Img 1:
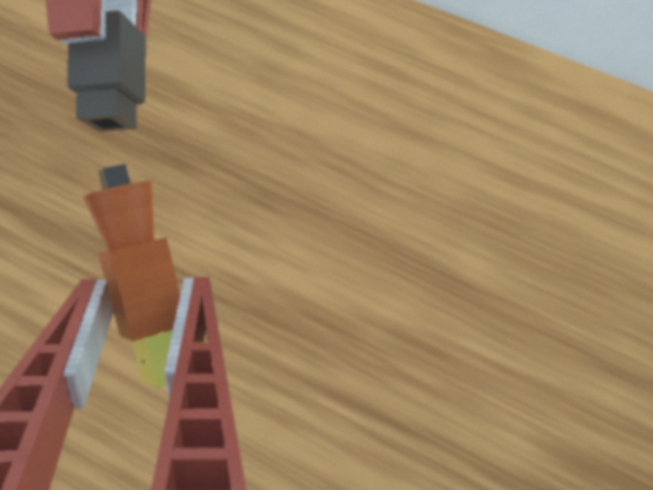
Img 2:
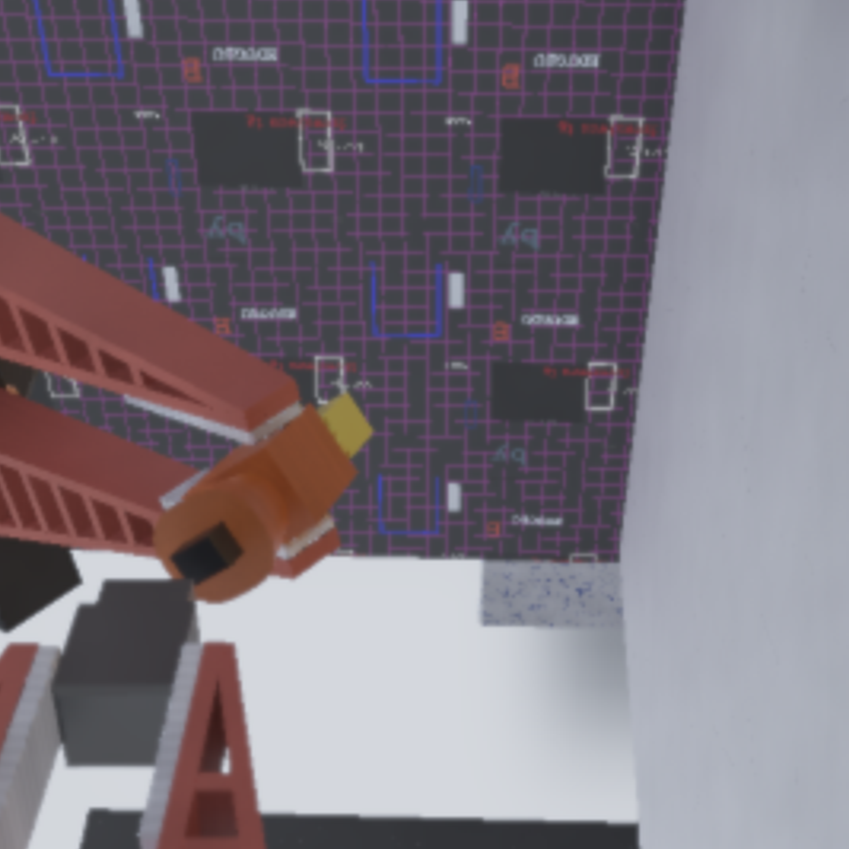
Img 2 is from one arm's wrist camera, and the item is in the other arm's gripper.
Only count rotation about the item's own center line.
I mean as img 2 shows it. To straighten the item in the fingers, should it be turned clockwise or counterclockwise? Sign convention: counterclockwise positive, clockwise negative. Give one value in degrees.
-25
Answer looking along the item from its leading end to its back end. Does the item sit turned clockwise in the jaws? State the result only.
No
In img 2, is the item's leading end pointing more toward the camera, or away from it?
Toward
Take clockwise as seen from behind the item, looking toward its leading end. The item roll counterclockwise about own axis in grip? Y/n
No
